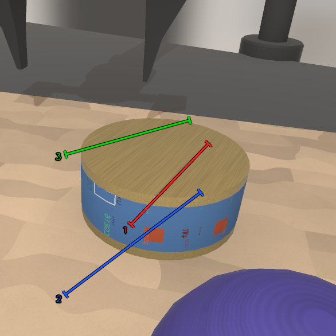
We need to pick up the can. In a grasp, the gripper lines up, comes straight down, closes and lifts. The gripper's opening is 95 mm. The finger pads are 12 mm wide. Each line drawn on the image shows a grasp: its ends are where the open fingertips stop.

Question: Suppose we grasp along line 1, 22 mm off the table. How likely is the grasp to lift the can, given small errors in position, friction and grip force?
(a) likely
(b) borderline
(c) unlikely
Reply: a
